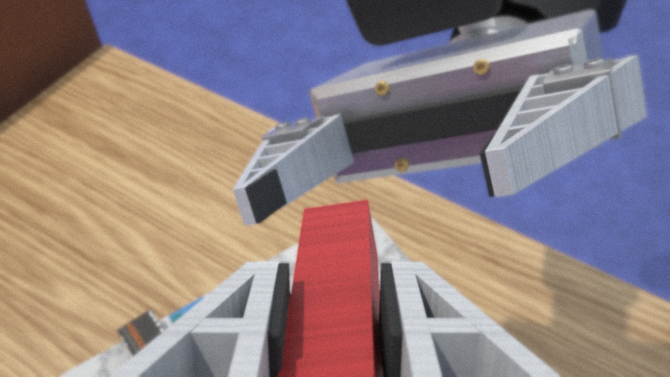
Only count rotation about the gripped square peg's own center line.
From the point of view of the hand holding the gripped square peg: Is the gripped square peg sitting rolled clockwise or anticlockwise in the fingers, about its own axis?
Anticlockwise
